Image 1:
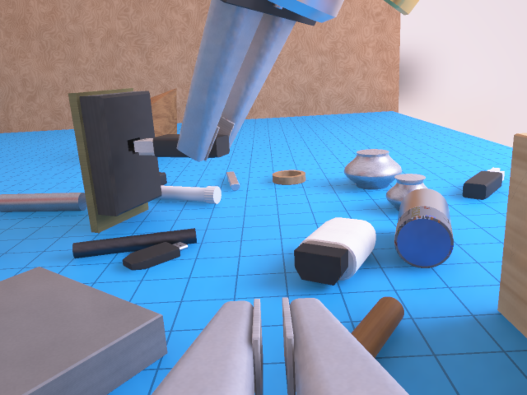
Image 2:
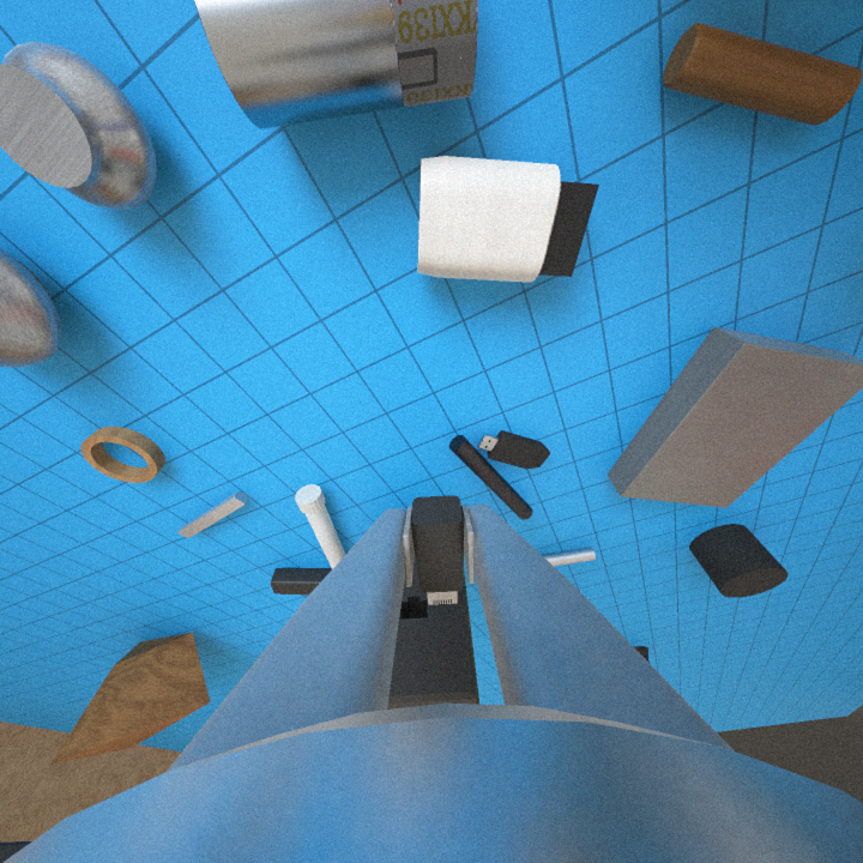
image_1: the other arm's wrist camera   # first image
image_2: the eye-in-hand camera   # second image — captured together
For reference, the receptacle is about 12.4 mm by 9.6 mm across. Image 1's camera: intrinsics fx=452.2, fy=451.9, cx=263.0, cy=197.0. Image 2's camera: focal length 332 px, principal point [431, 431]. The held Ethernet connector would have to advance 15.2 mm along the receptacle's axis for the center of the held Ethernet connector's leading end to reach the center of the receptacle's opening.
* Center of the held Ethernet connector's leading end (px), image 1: [140, 145]
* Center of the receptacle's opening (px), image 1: [134, 144]
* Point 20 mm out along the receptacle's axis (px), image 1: [160, 144]
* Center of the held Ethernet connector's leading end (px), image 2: [442, 596]
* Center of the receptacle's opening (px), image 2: [413, 609]
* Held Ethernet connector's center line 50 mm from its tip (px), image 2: [437, 521]
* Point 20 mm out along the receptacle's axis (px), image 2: [409, 587]
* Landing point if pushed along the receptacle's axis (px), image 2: [443, 612]
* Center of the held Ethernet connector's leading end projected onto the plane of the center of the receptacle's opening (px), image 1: [120, 144]

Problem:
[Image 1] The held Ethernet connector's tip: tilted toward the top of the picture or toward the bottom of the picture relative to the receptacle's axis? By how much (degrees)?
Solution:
Down, 0.2°

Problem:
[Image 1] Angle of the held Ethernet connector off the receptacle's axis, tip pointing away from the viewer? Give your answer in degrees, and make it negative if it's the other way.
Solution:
-0.6

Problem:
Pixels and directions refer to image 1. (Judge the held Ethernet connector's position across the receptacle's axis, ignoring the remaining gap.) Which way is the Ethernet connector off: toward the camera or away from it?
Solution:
Toward the camera, 13.2 mm.
